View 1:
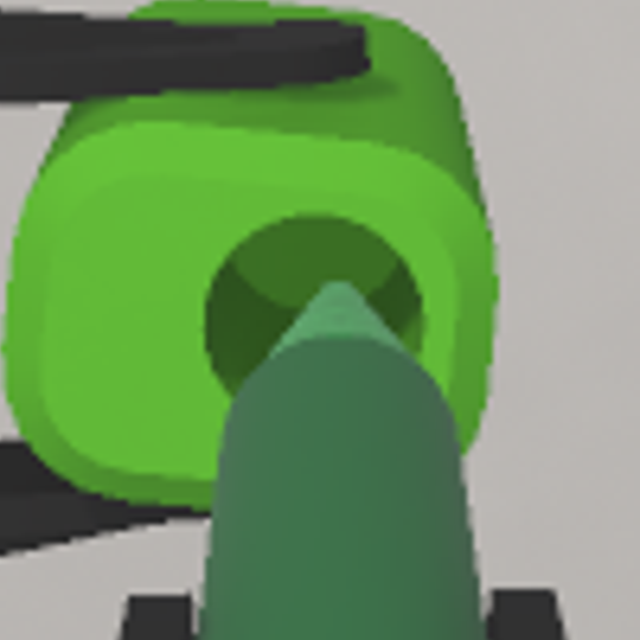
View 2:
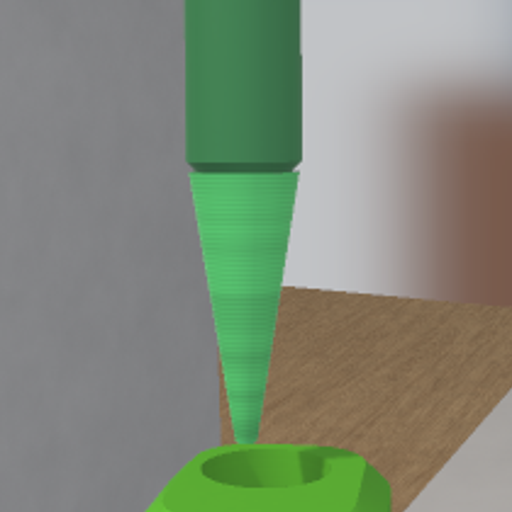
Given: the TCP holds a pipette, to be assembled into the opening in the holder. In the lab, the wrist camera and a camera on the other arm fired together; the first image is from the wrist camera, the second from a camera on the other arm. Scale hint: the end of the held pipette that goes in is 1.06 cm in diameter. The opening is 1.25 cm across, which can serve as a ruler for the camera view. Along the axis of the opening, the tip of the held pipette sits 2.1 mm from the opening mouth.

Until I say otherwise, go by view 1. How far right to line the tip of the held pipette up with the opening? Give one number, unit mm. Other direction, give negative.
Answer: -1.4
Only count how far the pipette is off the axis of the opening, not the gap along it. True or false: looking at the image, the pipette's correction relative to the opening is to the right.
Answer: False
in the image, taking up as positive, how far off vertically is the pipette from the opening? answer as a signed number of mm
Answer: +2.0 mm
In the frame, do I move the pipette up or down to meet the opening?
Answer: down
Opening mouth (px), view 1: (313, 324)
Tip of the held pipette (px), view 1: (338, 299)
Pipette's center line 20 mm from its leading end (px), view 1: (339, 407)
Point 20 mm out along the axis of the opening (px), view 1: (311, 435)
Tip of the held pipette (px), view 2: (246, 441)
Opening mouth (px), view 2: (266, 467)
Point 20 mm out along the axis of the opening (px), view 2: (264, 258)
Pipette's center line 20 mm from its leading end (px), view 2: (244, 235)
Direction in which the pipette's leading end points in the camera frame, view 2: [0.01, 1.00, 0.04]
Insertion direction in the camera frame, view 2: [0.01, 1.00, 0.04]
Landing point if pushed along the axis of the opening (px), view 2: (246, 462)
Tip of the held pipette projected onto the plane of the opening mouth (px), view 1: (338, 289)
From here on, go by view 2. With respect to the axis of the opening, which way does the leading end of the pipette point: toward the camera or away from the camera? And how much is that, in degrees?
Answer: 0°
